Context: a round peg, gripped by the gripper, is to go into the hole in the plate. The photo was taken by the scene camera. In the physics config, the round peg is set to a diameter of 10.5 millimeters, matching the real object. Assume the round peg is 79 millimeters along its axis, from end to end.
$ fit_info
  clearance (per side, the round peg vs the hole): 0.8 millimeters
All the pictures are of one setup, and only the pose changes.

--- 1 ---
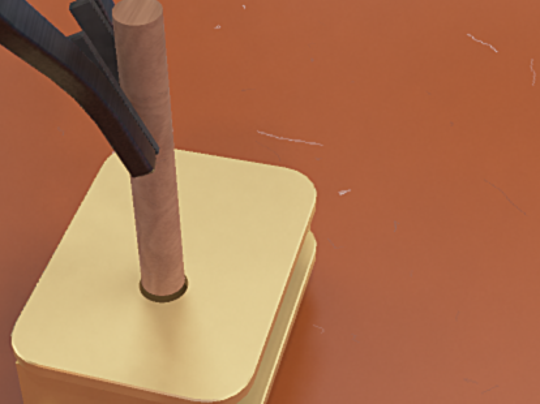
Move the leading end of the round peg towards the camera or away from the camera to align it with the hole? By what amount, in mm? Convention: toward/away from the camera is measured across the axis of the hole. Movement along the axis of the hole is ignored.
0 mm
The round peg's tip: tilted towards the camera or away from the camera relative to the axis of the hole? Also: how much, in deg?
0.0 deg
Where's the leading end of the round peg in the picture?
[163, 279]

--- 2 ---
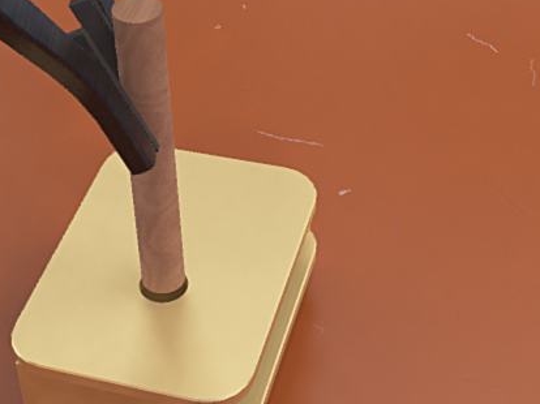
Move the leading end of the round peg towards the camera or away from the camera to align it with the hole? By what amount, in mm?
0 mm
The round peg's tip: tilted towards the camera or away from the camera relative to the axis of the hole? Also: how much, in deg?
0.3 deg away
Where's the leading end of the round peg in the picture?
[163, 277]

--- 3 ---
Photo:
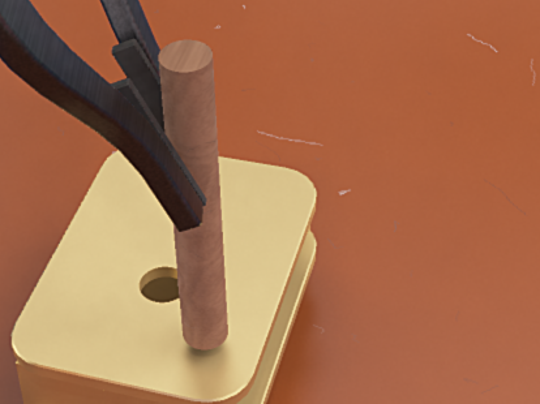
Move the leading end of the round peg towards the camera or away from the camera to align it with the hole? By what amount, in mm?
20 mm away
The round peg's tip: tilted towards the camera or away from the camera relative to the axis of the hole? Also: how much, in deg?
0.0 deg
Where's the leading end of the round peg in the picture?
[205, 332]
